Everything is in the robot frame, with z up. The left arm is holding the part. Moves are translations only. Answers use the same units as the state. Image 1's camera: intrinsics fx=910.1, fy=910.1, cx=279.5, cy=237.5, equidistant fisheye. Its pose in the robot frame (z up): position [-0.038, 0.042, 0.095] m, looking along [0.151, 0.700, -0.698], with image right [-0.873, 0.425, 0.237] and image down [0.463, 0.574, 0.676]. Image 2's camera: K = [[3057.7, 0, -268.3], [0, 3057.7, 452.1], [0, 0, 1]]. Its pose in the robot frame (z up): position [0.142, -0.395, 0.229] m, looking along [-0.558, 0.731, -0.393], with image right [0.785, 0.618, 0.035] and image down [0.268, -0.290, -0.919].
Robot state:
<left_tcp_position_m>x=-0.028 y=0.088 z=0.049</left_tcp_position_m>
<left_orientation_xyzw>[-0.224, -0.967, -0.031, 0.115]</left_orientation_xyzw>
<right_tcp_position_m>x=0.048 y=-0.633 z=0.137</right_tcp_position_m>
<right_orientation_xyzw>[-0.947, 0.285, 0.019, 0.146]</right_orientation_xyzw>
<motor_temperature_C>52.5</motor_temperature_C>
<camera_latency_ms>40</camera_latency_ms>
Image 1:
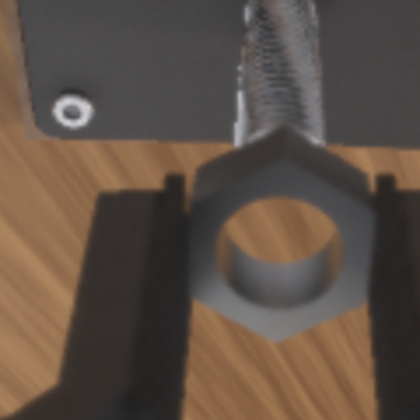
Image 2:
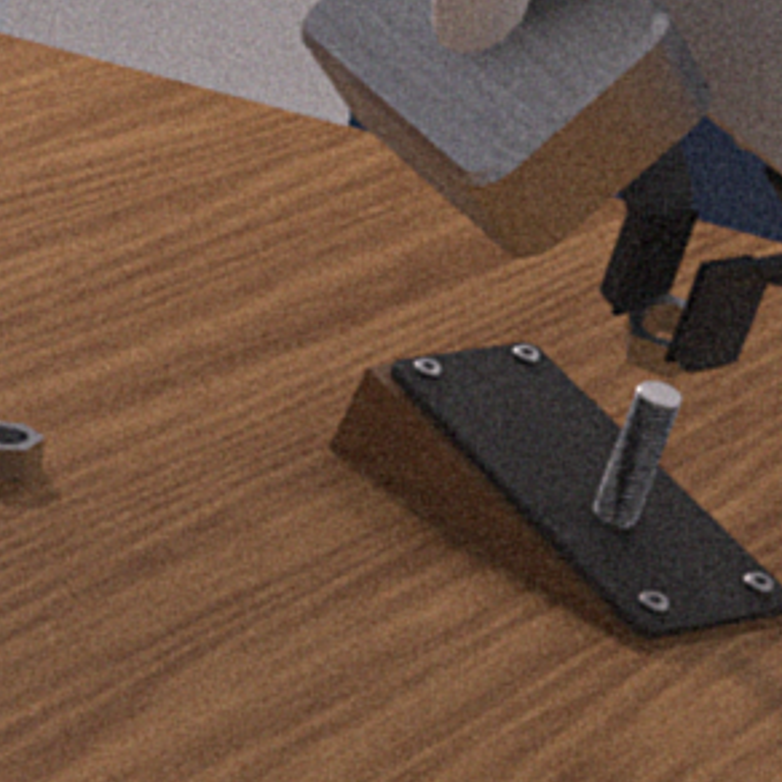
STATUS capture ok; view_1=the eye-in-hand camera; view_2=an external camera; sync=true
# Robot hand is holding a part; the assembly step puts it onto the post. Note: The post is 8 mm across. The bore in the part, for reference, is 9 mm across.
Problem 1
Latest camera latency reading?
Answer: 40 ms
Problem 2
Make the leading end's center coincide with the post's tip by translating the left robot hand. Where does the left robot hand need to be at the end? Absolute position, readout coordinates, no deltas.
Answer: x=-0.029 y=0.091 z=0.040
